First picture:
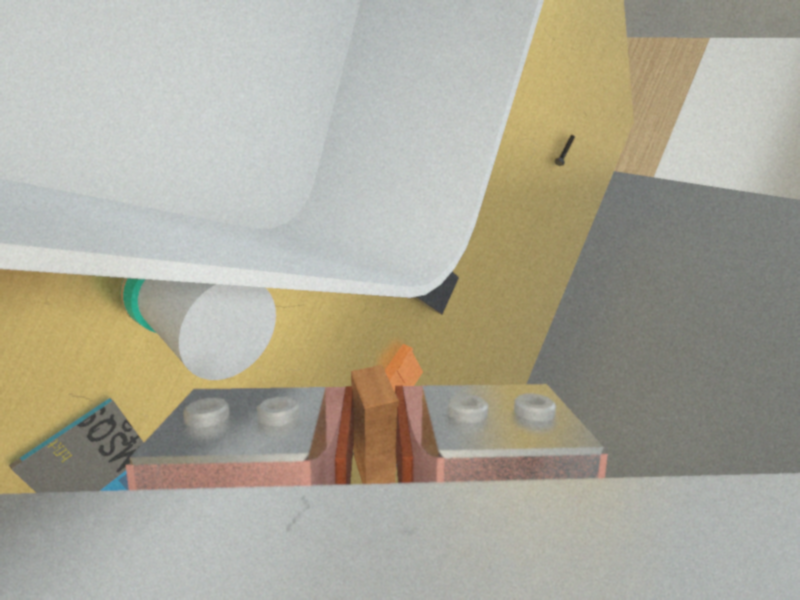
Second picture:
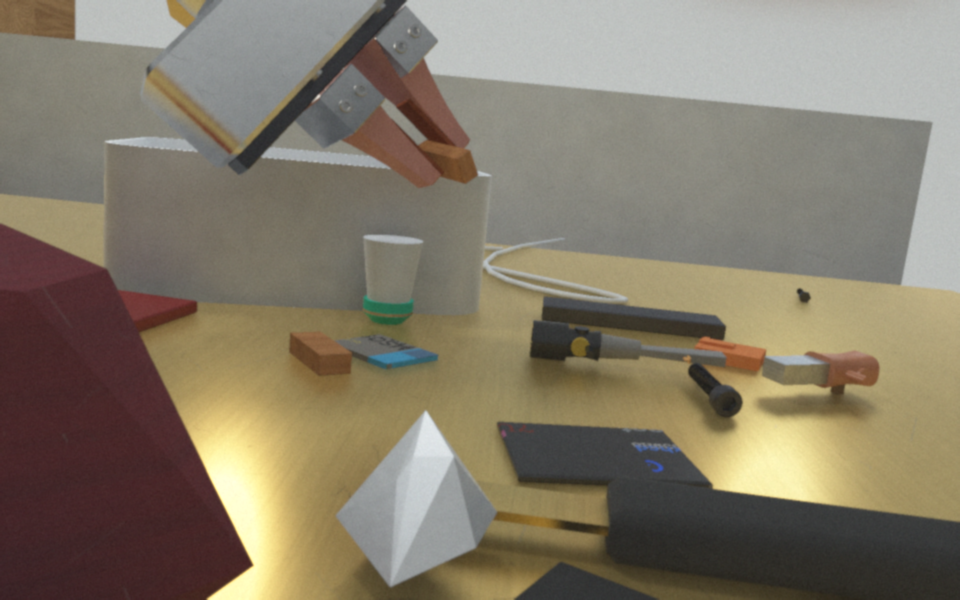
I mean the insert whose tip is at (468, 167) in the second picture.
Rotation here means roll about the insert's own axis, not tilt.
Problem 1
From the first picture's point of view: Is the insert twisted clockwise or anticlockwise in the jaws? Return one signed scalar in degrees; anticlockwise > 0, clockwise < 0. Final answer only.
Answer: 17

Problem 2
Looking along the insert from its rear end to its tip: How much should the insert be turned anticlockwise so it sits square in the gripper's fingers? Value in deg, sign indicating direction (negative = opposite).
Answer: -17

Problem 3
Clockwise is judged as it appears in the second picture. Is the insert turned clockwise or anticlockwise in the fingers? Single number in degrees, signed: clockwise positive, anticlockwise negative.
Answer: 17
